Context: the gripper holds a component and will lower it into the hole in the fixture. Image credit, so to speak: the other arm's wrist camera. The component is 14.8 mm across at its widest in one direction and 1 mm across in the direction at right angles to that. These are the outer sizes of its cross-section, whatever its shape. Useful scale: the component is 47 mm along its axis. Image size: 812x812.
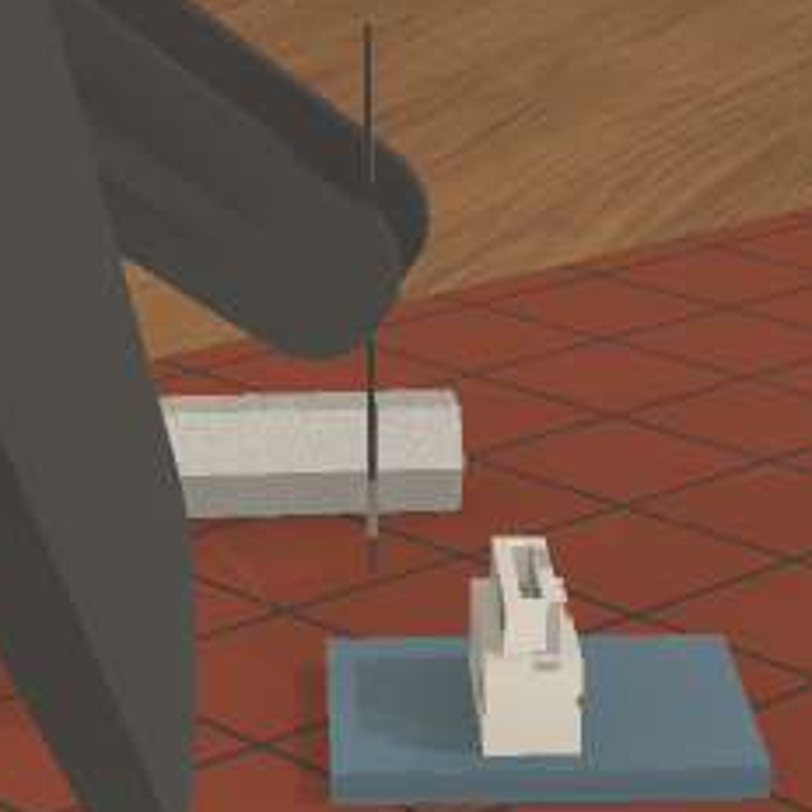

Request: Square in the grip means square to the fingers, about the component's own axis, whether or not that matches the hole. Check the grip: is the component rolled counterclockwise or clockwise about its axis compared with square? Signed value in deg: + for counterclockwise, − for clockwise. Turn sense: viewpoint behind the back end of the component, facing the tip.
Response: 8

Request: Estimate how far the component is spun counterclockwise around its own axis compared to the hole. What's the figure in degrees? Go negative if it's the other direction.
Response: -2

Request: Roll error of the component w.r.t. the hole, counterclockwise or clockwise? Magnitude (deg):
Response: Clockwise, 2°

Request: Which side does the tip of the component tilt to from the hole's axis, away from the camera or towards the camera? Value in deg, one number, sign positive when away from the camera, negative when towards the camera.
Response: 12

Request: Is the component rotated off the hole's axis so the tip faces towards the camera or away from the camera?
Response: Away

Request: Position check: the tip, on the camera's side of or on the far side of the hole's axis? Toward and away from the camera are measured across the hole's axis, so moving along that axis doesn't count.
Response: Far side

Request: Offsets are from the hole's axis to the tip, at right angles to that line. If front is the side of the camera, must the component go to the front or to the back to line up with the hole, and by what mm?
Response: To the front, 4.9 mm.
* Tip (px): (373, 534)
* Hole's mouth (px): (525, 568)
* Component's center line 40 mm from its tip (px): (368, 134)
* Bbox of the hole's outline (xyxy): [510, 542, 540, 597]
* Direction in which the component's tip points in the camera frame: [-0.02, 0.78, 0.63]
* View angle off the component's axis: 60°
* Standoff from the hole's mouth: 1.7 mm
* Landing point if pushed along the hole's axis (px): (373, 551)
